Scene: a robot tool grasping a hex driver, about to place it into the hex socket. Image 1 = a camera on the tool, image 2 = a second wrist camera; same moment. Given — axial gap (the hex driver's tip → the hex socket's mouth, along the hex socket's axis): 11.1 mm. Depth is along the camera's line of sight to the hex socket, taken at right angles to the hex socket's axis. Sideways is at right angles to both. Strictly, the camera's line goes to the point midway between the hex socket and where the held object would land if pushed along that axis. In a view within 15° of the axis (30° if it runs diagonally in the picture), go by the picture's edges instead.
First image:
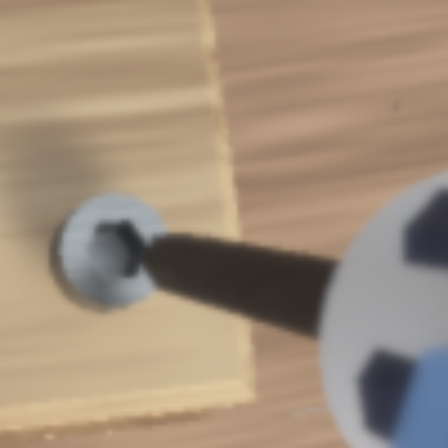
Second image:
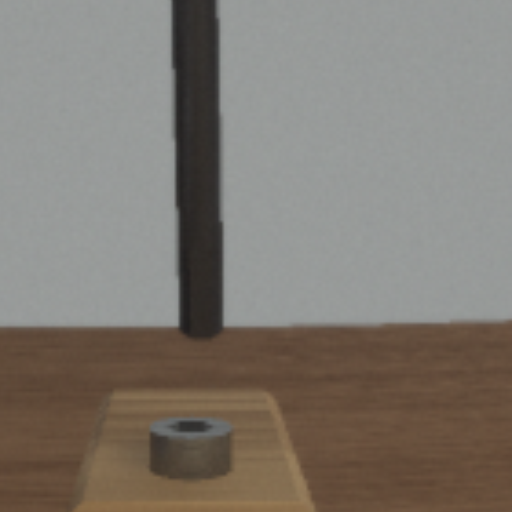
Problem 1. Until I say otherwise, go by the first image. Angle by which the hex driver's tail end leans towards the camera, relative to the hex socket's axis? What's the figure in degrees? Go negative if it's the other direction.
+5
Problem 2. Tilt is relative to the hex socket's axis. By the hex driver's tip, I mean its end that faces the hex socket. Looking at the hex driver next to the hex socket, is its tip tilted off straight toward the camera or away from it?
Its tip is tilted off away from the camera.
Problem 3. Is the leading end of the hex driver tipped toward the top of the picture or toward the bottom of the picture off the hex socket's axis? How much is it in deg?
Up, 9°
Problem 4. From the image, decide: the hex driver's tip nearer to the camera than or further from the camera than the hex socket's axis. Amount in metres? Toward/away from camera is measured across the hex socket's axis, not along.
Further, 0.0003 m
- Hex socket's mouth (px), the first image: [116, 250]
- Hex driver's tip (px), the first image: [169, 260]
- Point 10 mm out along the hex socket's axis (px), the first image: [147, 233]
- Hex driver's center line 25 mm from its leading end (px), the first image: [271, 286]
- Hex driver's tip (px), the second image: [201, 333]
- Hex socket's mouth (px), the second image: [191, 427]
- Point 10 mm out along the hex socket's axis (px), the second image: [191, 339]
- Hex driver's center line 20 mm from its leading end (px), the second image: [197, 149]
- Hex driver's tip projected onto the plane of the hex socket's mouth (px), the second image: [201, 432]
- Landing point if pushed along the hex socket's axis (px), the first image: [132, 276]
